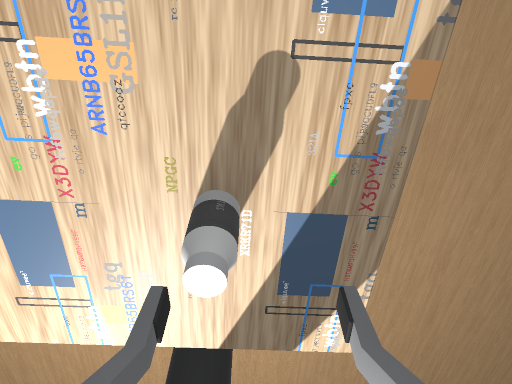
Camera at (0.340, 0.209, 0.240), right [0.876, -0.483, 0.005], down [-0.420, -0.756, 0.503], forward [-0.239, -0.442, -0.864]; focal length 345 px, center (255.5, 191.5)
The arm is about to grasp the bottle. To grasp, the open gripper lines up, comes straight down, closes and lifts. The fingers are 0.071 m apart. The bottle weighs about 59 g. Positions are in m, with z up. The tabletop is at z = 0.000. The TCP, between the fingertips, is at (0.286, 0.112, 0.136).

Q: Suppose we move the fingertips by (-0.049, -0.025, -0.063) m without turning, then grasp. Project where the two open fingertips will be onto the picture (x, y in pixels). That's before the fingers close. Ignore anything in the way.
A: (150, 272) and (260, 273)

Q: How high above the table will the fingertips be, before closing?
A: 0.073 m

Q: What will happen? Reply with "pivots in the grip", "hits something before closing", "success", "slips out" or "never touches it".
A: success
